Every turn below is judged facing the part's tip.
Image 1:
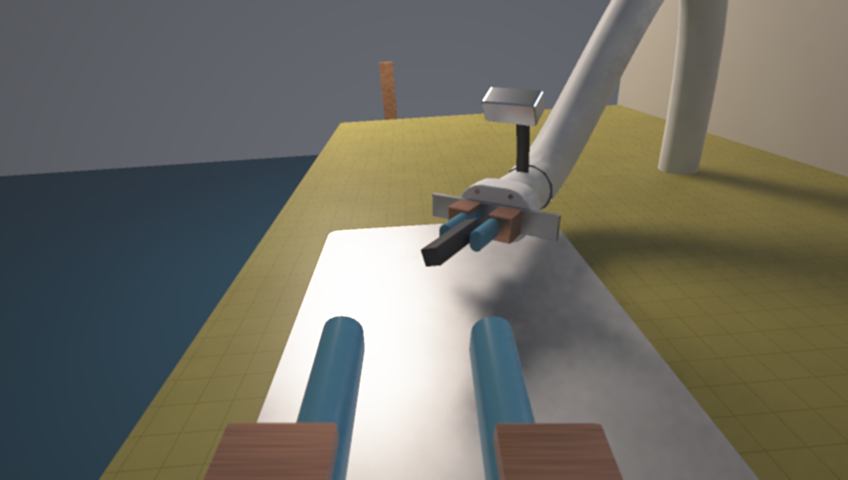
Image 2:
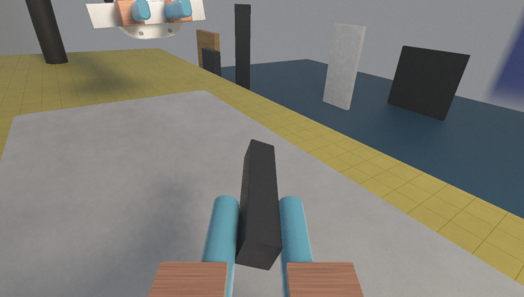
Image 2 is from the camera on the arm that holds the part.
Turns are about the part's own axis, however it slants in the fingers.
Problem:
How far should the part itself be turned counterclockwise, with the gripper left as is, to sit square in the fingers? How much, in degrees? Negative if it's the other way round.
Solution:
-19
